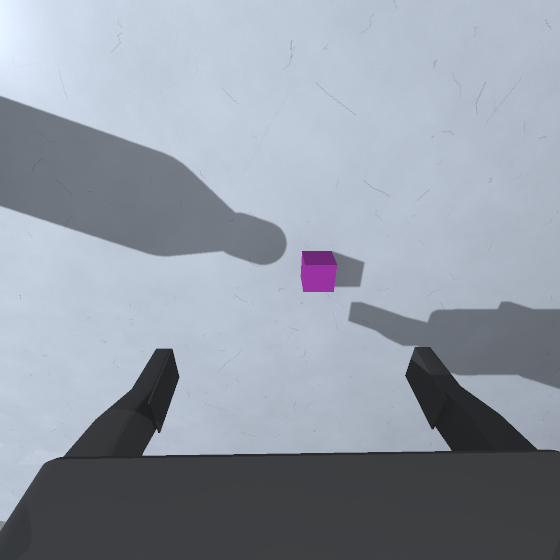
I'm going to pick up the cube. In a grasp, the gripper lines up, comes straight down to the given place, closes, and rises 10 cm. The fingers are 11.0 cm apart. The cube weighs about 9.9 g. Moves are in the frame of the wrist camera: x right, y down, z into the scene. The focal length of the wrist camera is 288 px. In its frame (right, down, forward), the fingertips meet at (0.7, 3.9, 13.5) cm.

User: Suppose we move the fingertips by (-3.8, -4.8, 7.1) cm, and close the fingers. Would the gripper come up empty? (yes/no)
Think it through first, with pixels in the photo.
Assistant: Open fingertips: (158, 266) and (312, 266)
Their height above the table: 1.3 cm
Way in: a finger hits the cube at (313, 284).
Answer: yes
